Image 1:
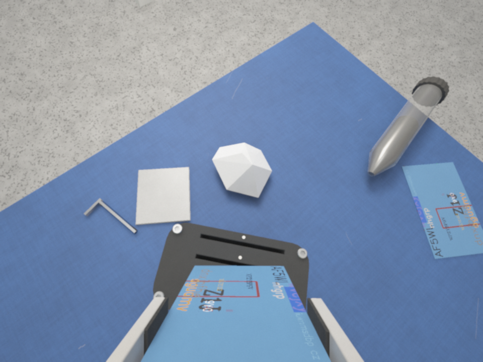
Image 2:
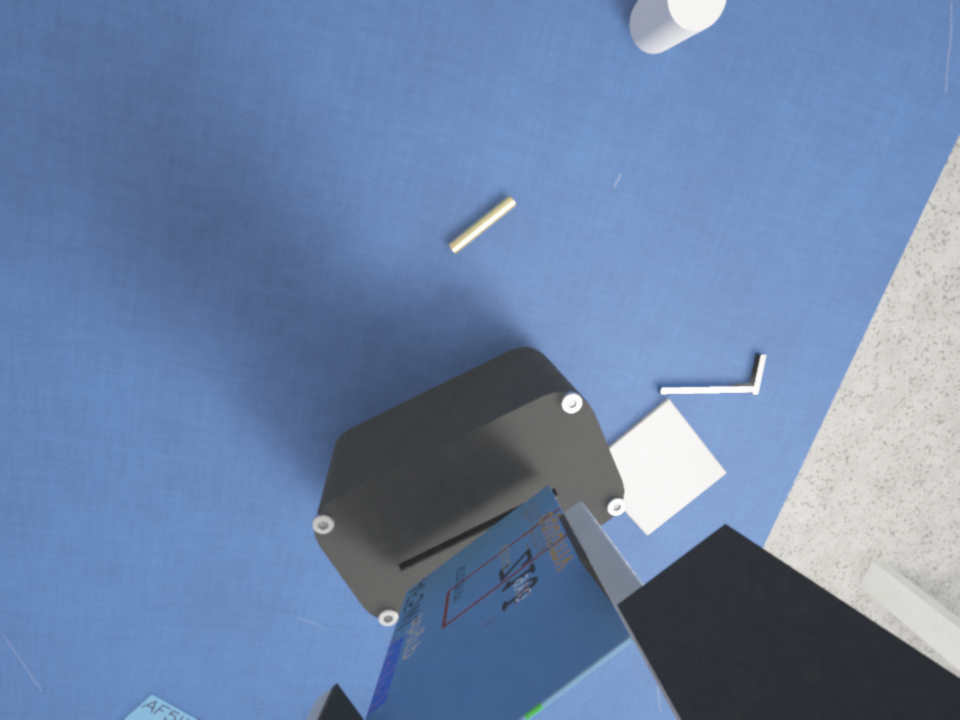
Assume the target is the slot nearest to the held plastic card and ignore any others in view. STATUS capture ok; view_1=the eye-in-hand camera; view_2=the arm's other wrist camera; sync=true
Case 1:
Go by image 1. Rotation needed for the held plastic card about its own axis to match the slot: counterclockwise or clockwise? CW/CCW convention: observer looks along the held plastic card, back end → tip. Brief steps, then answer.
Across its tip, its midline runs from (197, 266) to (281, 266)
Matched to the slot, that would run from (197, 258) to (280, 274)
So it's rolled about 11° counterclockwise
=> clockwise
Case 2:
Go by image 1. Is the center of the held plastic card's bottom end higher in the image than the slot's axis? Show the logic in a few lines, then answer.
Tip at (239, 266), slot at (238, 264)
Gap along the axis ≈ 5.8 mm
Pushed straight in, it lands at (238, 266)
Its miss has a component of 2.0 px toward the bottom of the picture
Scale that way ≈ 1.67 px/mm
Offset = 2.0 / 1.67 = 1.2 mm
=> no
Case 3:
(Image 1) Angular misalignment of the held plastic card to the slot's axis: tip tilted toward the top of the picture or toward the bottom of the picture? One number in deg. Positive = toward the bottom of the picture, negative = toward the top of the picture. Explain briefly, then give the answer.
Tip at (239, 266)
50 mm back along its center line: (237, 306)
If it were straight, that would be at (245, 262)
The difference has a component of 43.6 px toward the bottom of the picture
At about 2.57 px/mm, that's 43.6 / 2.57 = 17.0 mm
Its back end leans asin(17.0 / 50) = 20° that way, so its tip points toward the top of the picture
=> -20
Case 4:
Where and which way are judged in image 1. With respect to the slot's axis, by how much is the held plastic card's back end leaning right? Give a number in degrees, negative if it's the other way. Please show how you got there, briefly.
Tip at (239, 266)
50 mm back along its center line: (237, 306)
If it were straight, that would be at (245, 262)
The difference has a component of 7.5 px left
At about 2.37 px/mm, that's 7.5 / 2.37 = 3.2 mm
Its back end leans asin(3.2 / 50) = 4° that way, so its tip points right
=> -4
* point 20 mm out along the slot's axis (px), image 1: (240, 263)
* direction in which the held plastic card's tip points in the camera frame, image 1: [0.01, 0.01, 1.00]
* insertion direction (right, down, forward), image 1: [-0.06, 0.35, 0.93]
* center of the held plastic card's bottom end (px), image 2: (478, 538)
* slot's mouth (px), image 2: (477, 529)
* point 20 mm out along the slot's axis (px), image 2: (487, 574)
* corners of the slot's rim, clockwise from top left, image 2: (397, 565), (554, 488), (557, 494), (400, 571)
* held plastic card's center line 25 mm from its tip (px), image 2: (477, 572)
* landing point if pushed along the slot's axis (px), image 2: (475, 527)
